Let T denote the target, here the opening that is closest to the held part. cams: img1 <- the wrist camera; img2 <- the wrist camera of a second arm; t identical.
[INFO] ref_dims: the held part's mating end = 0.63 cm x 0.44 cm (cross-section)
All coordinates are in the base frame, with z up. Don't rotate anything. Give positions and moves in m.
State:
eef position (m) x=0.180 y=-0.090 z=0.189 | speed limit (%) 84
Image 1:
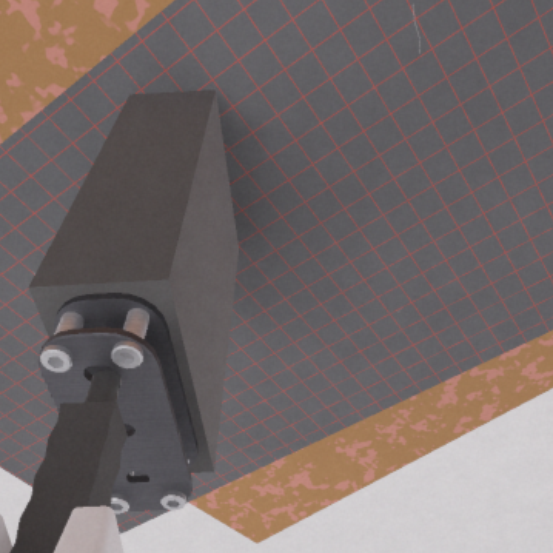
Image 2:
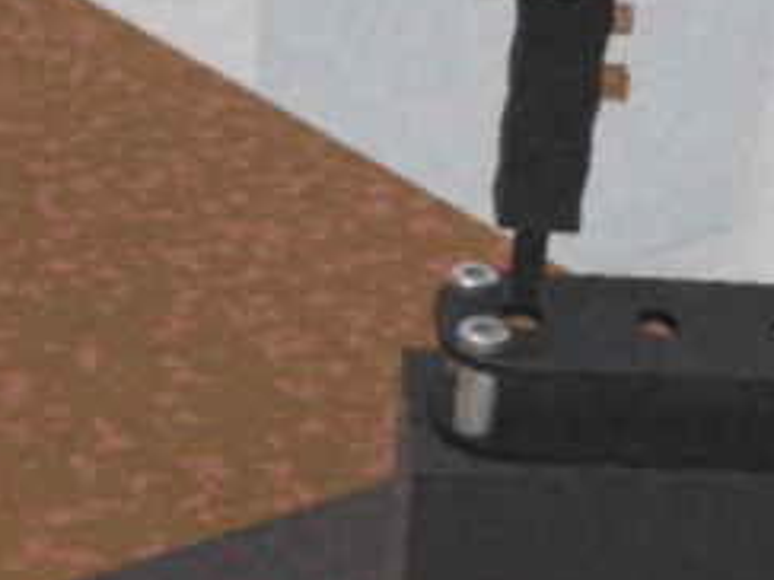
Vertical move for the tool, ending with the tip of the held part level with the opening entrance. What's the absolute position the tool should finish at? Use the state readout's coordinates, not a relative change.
x=0.180 y=-0.090 z=0.188
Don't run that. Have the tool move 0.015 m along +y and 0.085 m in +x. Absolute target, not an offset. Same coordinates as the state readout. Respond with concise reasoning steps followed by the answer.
Now at x=0.180 y=-0.090 z=0.189
Move by x=0.085 y=0.015 z=0.000
x: 0.180 + 0.085 = 0.265
y: -0.090 + 0.015 = -0.075
z: 0.189 + 0.000 = 0.189
So: x=0.265 y=-0.075 z=0.189
